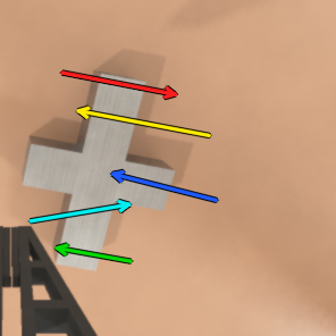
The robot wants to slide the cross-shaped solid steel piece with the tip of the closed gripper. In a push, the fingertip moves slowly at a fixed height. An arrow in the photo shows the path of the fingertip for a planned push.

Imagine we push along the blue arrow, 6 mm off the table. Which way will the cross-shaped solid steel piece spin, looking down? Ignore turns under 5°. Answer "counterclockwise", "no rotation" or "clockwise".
no rotation
